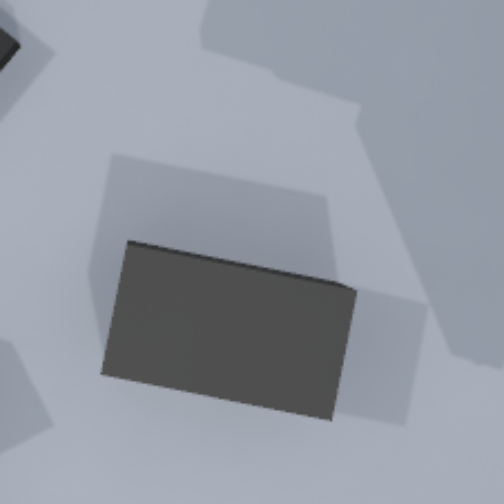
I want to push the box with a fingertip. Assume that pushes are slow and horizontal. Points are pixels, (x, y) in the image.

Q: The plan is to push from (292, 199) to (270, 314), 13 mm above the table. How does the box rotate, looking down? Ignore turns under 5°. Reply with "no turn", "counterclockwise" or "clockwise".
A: clockwise
